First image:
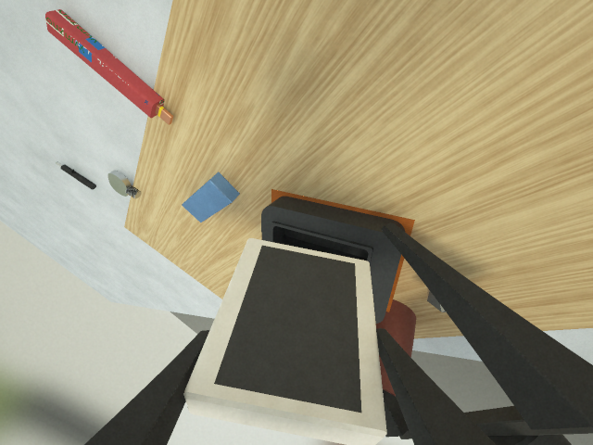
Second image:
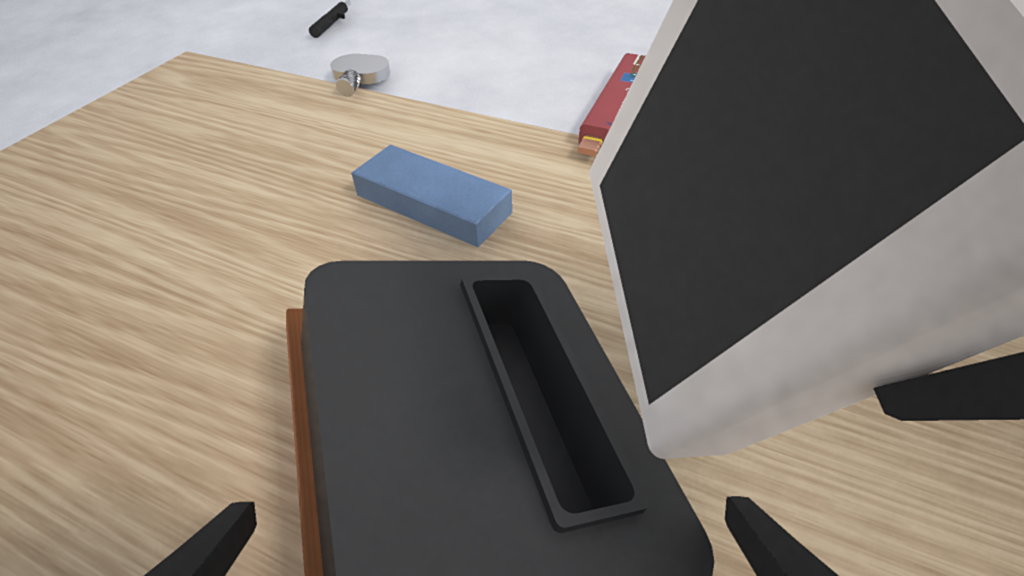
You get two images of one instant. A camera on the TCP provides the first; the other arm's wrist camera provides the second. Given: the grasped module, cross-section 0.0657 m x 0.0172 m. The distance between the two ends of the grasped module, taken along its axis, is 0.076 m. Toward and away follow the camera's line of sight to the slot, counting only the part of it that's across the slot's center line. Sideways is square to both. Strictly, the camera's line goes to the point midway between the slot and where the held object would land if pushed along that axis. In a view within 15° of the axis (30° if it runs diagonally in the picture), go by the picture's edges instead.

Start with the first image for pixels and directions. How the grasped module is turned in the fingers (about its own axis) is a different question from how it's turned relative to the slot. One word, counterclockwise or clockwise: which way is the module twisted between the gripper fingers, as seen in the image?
clockwise
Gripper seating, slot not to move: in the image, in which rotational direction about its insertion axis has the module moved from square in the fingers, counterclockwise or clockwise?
Clockwise
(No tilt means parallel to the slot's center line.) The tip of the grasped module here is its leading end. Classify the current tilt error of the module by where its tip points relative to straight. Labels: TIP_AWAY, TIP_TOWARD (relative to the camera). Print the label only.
TIP_TOWARD
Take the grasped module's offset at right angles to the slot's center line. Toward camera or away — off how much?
13.4 mm toward the camera.
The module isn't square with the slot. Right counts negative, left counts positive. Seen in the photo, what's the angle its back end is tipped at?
-20°
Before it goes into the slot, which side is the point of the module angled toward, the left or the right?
It's angled toward the left.
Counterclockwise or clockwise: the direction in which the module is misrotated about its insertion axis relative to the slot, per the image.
clockwise
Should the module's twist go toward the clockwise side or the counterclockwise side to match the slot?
counterclockwise
